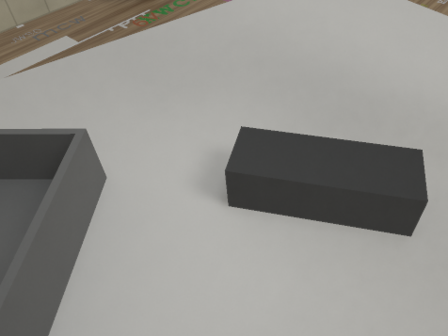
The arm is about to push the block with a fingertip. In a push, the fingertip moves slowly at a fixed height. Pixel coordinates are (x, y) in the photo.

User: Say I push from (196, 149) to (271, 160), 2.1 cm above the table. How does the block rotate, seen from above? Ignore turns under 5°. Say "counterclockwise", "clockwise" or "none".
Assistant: none
